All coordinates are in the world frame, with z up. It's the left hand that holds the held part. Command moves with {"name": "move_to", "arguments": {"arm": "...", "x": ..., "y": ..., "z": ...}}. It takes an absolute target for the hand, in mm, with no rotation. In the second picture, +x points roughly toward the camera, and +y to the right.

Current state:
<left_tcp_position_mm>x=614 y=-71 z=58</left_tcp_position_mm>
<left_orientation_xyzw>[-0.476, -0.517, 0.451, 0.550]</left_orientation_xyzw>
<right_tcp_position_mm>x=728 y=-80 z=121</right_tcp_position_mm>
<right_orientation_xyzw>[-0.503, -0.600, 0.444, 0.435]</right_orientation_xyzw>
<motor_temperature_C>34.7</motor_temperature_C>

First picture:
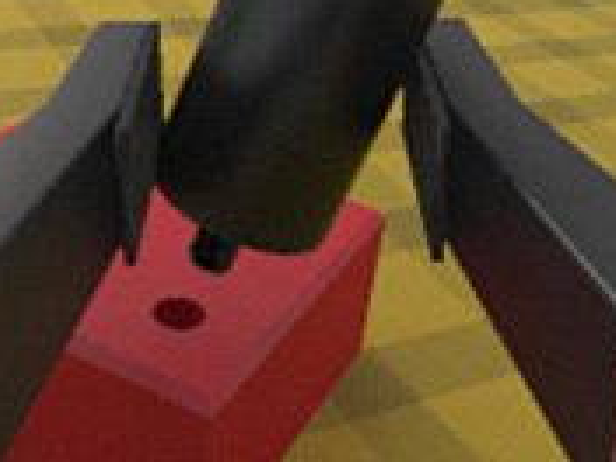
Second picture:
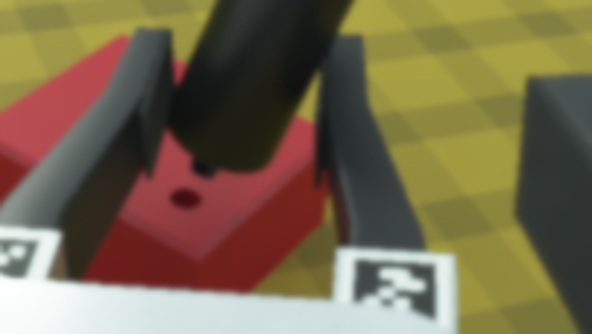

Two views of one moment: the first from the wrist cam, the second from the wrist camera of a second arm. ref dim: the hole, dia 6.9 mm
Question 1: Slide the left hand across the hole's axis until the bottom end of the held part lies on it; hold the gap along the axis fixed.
{"name": "move_to", "arguments": {"arm": "left", "x": 613, "y": -74, "z": 58}}
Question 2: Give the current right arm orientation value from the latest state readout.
[-0.503, -0.600, 0.444, 0.435]
